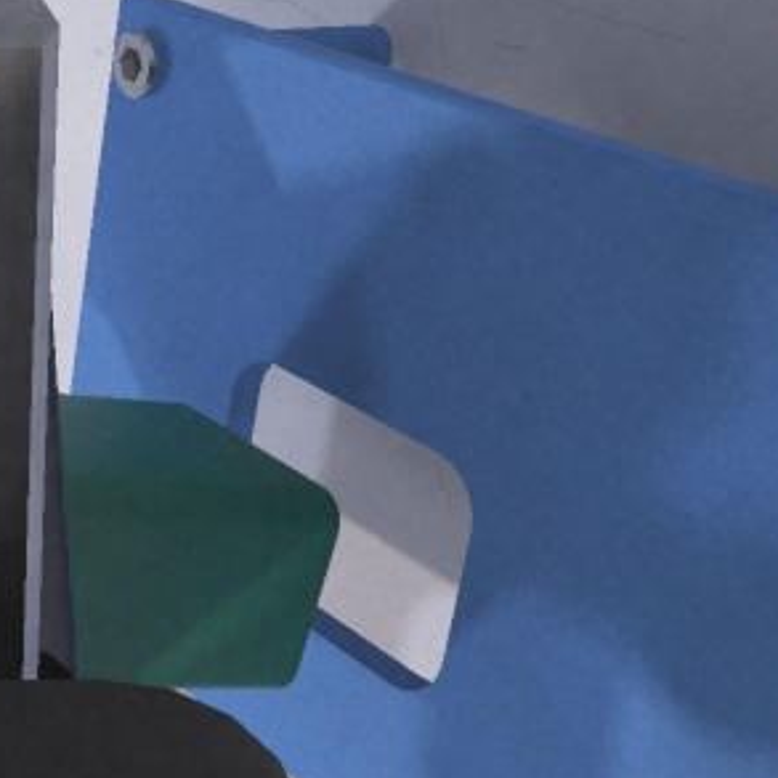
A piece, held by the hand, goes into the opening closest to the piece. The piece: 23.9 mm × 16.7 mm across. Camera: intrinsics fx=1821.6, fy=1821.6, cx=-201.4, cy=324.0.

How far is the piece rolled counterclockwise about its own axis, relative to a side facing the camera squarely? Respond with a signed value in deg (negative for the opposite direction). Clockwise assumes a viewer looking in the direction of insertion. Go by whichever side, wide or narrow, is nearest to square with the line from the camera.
-22
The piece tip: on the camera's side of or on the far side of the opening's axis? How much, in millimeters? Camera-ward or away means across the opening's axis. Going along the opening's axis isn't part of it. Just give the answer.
Far side, 2 mm
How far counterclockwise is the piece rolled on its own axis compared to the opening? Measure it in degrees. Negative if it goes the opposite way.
3
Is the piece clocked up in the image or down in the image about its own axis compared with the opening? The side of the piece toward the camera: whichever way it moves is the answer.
Up
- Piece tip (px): (227, 539)
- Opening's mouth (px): (330, 519)
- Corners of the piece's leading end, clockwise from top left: (171, 394), (350, 501), (290, 702), (123, 571)
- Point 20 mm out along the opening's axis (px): (135, 560)
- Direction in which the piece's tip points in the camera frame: [0.90, 0.08, 0.42]
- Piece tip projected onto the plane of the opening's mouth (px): (311, 522)
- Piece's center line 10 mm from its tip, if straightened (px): (128, 560)
